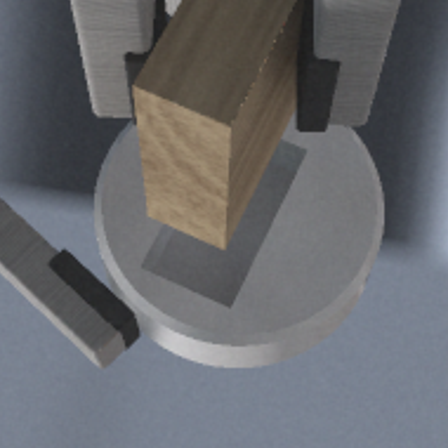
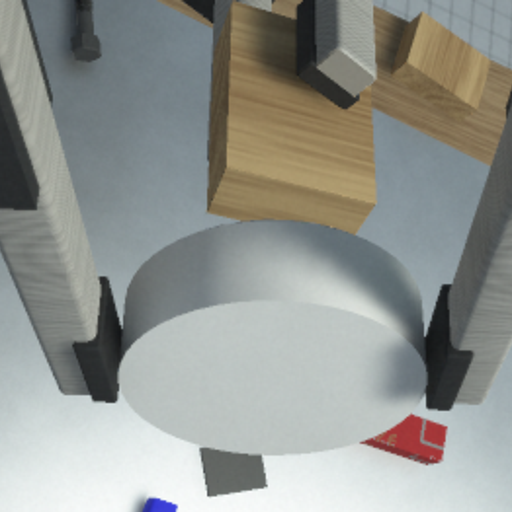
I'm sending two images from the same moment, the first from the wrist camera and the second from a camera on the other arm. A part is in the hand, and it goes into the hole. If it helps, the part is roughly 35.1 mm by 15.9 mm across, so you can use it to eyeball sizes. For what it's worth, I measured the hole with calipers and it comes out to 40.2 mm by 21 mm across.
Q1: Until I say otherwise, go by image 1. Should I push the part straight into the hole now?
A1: Yes. It's lined up and straight, so slide it straight in.
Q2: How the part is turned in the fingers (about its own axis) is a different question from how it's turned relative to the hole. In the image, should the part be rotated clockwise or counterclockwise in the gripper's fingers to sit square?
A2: counterclockwise
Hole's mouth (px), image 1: [226, 207]
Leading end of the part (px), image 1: [226, 156]
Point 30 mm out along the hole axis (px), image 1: [228, 147]
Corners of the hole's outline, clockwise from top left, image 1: [221, 113], [308, 150], [230, 308], [140, 267]
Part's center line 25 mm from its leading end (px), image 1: [228, 95]
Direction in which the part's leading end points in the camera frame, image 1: [-0.03, 0.40, 0.92]
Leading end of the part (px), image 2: [290, 208]
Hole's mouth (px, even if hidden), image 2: [287, 307]
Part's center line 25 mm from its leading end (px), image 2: [290, 125]
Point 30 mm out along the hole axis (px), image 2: [287, 197]
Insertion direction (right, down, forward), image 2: [-0.01, 0.91, -0.42]
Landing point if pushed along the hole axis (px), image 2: [290, 307]
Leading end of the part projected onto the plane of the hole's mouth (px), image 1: [224, 210]
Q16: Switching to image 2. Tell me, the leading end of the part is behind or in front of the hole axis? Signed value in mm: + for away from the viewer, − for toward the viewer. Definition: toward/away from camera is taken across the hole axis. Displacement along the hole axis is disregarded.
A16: 0.2
